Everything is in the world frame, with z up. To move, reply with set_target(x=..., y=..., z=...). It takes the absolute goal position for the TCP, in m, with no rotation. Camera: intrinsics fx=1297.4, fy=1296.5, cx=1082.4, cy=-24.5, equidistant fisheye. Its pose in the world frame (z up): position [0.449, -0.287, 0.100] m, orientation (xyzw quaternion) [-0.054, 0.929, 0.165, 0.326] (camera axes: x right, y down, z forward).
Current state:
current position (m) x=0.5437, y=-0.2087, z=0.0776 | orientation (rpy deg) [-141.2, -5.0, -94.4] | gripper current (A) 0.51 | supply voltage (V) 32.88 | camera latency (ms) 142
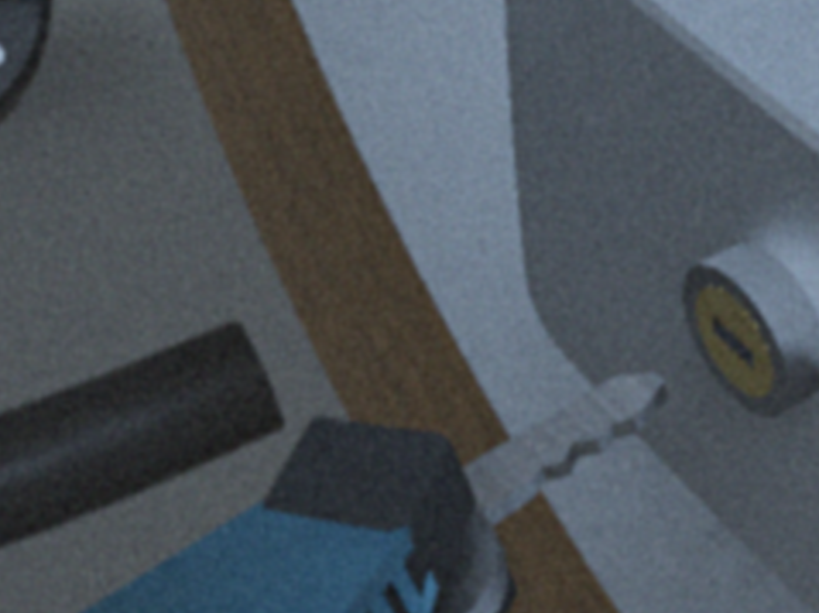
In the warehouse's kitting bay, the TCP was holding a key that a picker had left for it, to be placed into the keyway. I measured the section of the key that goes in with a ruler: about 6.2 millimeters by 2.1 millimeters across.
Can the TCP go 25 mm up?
set_target(x=0.5437, y=-0.2087, z=0.1026)

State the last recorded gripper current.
0.51 A
